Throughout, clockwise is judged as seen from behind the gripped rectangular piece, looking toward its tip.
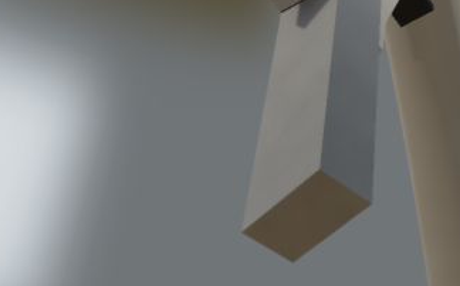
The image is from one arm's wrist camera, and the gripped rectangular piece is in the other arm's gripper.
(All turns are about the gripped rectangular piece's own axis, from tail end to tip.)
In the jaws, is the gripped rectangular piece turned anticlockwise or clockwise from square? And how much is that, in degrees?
14° clockwise
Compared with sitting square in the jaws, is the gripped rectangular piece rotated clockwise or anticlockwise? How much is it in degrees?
14° clockwise
